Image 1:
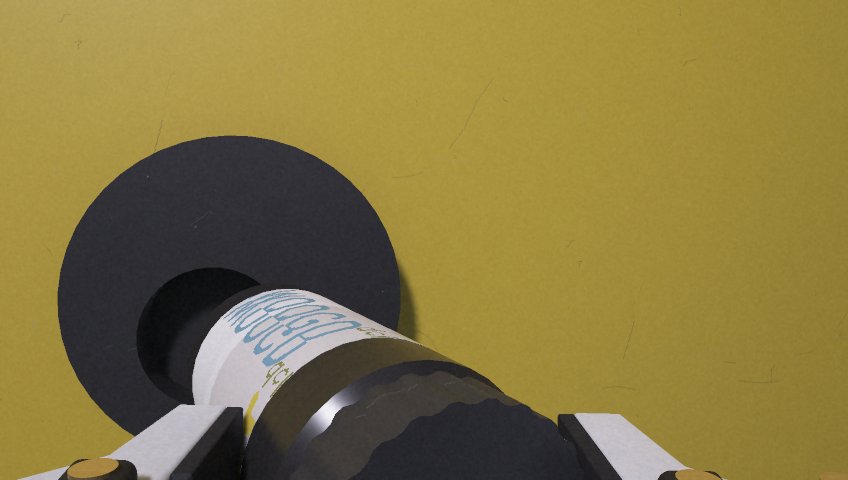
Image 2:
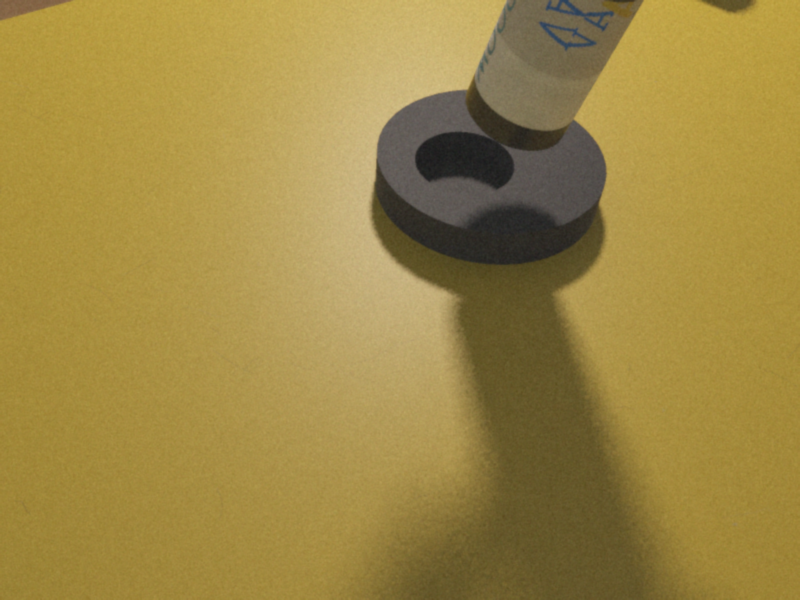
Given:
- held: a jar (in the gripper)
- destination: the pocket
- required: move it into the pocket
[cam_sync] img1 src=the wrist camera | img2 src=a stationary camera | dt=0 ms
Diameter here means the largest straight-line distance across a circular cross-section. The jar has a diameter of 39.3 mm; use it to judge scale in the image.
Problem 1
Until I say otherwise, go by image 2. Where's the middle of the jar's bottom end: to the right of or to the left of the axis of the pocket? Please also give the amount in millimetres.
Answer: Right, 15.6 mm
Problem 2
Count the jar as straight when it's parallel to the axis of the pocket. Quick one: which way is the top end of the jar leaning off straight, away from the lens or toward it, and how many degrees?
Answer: Toward the lens, 4°
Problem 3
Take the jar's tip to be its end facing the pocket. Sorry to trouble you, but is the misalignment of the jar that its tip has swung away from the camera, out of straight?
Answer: Yes
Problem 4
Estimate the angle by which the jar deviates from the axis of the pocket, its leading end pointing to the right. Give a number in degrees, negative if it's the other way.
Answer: -13
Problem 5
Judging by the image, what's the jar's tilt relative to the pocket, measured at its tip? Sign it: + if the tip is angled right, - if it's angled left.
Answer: -13°
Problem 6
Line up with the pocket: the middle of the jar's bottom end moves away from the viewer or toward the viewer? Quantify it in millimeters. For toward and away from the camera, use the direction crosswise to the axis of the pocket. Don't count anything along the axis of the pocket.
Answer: Away, 5.3 mm
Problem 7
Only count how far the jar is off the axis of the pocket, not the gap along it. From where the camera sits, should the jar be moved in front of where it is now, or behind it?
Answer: behind
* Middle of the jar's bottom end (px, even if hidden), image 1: (271, 361)
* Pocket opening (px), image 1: (212, 338)
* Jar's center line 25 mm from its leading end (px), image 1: (298, 390)
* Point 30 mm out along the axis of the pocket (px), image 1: (199, 366)
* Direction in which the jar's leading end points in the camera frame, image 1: [-0.45, -0.07, 0.89]
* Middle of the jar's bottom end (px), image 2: (513, 115)
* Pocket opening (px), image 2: (464, 161)
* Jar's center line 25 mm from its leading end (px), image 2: (540, 63)
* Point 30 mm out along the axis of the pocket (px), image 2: (474, 98)
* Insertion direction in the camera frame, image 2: [-0.06, 0.67, 0.74]
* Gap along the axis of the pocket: 28.6 mm
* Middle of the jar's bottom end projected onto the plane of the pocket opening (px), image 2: (501, 176)
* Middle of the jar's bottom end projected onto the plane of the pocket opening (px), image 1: (272, 335)
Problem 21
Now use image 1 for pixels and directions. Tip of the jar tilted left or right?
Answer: Left
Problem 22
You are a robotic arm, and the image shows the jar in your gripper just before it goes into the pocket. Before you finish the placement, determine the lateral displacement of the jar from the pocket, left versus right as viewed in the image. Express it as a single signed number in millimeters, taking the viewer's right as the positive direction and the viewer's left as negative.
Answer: +16.5 mm
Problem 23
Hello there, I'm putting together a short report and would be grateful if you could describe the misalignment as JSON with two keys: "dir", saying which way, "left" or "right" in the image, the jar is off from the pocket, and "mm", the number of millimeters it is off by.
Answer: {"dir": "right", "mm": 16.5}
